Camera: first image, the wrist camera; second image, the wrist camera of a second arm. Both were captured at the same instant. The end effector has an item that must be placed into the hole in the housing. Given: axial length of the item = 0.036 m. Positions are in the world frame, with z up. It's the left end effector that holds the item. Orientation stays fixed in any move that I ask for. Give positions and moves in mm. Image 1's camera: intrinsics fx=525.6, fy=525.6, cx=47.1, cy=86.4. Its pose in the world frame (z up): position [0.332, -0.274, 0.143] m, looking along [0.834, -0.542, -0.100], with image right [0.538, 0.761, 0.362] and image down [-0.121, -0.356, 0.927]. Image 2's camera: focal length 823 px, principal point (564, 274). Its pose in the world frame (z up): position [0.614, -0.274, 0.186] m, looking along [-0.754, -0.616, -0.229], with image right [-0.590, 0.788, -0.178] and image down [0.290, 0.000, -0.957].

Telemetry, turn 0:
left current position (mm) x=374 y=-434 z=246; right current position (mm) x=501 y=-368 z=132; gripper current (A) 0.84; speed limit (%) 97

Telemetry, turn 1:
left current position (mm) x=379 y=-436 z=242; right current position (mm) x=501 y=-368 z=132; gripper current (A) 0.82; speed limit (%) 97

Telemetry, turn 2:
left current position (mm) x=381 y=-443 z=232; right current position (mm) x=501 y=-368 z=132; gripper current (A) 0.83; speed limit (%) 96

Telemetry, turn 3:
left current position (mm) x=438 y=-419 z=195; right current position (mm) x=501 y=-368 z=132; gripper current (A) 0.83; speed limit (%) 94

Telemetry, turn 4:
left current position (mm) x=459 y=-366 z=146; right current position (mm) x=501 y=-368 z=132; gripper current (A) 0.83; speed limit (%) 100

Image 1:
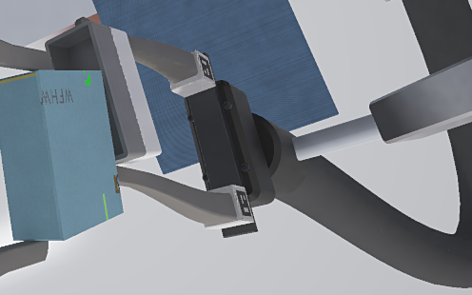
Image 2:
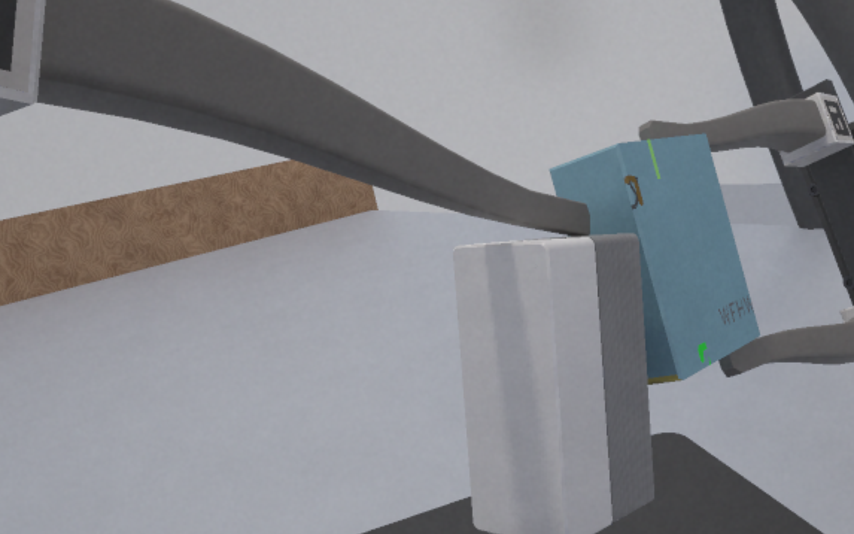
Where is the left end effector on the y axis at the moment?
-366
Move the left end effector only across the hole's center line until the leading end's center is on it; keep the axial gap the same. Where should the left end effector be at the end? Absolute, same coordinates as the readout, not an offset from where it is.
x=463 y=-366 z=129
